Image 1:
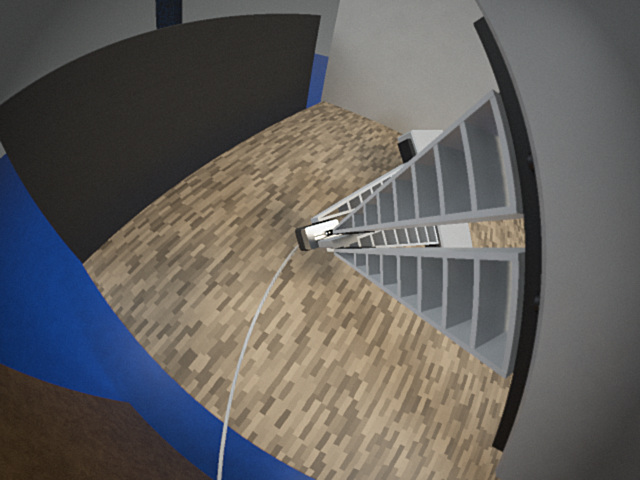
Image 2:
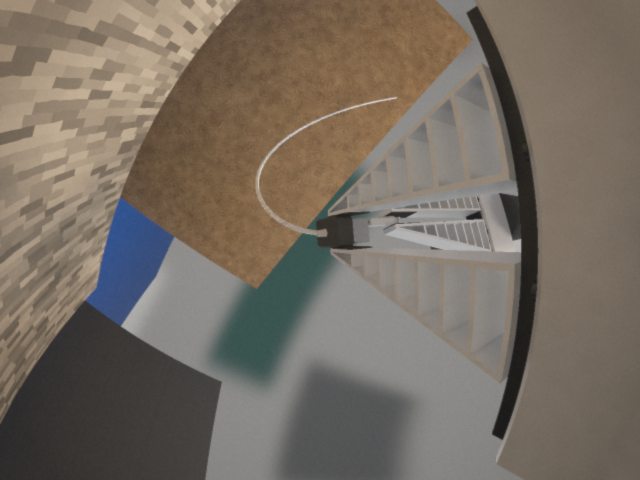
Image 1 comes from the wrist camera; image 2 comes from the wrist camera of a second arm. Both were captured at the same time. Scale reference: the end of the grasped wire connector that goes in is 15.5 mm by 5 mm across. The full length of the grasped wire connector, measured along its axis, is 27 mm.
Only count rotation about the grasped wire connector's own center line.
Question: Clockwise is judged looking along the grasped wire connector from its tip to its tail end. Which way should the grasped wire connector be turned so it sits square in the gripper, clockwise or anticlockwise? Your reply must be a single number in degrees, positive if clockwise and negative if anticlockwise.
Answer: -13

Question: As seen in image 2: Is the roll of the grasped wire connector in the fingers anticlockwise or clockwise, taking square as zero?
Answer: Clockwise

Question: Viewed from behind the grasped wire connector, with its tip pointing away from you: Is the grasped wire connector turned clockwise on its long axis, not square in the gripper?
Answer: No
